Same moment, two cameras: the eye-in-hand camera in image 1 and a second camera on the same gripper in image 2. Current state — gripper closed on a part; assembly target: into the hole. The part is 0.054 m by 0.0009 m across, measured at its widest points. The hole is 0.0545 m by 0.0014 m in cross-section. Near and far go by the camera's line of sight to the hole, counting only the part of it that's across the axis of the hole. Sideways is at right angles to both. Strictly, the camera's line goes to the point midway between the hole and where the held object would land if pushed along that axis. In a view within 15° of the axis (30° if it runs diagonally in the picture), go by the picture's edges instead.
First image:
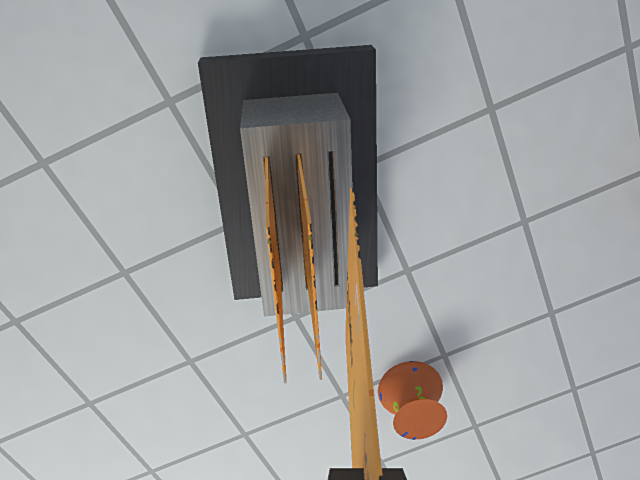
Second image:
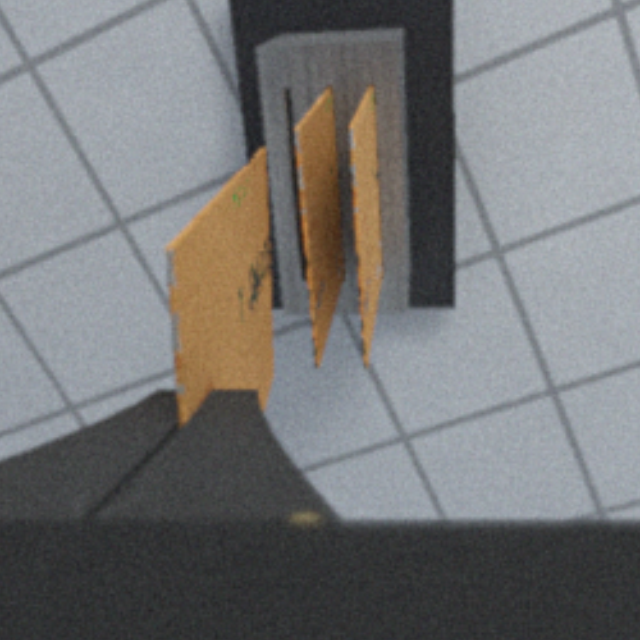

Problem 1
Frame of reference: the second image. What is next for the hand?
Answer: Tilt the part's rear end 7.5° to the far side, pivoting on its leading end. Twist it 2.9° counterclockwise, as seen from its rear end. Move the part 3.1 mm left and 5.1 mm to the near side. Then push it straight in.
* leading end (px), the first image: (349, 267)
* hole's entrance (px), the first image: (334, 223)
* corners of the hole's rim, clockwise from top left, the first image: (328, 154), (332, 154), (338, 283), (335, 284)
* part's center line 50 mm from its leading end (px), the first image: (358, 402)
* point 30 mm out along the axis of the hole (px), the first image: (344, 265)
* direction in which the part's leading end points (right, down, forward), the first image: [0.00, -0.56, 0.83]
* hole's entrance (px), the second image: (296, 190)
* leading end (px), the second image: (268, 266)
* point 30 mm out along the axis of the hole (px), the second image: (275, 225)
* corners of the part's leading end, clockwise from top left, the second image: (262, 153), (266, 153), (274, 368), (270, 368)
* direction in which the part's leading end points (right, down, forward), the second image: [0.00, -0.30, 0.95]
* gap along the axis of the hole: 41.3 mm
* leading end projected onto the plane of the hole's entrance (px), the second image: (297, 211)
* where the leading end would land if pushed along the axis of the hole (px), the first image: (333, 208)
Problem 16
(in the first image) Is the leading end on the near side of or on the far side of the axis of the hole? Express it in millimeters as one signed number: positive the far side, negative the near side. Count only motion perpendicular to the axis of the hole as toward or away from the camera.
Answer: -5.8
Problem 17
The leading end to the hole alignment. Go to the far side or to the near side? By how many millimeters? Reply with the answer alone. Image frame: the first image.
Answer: far side, 5.8 mm
